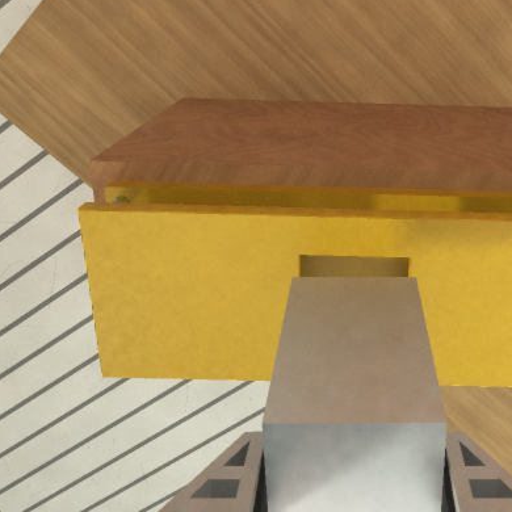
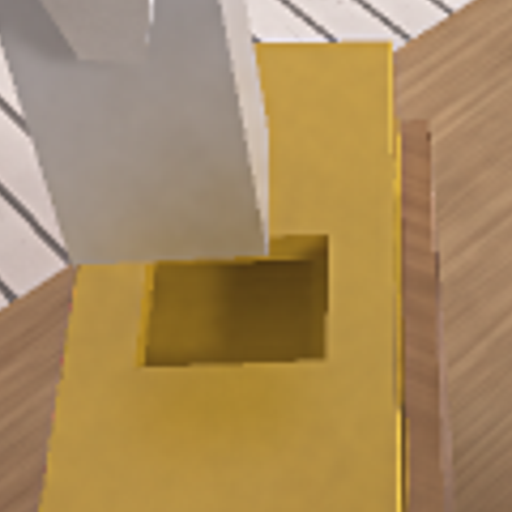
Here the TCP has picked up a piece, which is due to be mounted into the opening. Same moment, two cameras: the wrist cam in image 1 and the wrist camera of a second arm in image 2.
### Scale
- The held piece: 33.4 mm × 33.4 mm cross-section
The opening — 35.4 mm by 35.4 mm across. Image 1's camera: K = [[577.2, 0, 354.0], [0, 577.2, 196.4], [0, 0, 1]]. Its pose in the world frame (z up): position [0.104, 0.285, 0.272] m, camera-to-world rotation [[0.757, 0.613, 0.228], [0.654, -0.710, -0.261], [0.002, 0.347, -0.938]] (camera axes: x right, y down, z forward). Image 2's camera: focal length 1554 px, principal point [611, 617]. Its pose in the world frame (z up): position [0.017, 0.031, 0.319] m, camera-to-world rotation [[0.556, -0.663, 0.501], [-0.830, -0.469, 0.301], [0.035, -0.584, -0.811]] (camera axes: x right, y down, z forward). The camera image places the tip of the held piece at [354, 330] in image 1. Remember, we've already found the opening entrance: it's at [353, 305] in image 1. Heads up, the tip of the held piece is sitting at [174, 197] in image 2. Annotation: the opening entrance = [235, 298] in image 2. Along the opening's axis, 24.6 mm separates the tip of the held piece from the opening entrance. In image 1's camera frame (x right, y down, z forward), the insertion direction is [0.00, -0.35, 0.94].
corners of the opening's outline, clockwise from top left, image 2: [148, 240], [329, 234], [326, 360], [133, 368]
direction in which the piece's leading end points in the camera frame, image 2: [-0.04, 0.58, 0.81]
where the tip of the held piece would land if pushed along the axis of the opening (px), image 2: [198, 300]
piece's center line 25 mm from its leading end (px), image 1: [354, 388]
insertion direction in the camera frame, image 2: [-0.04, 0.58, 0.81]
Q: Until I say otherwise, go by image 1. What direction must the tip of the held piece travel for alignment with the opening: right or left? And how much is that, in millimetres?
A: 0.1 mm left
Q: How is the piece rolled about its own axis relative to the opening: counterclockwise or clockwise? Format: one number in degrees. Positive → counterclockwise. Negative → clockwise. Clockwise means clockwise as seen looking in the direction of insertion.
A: 2
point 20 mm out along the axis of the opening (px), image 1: [353, 341]
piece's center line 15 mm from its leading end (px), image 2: [157, 127]
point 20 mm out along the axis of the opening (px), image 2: [217, 216]
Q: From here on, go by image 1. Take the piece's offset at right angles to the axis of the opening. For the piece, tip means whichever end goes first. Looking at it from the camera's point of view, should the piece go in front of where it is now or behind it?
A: behind
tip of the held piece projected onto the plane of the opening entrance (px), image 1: [354, 286]
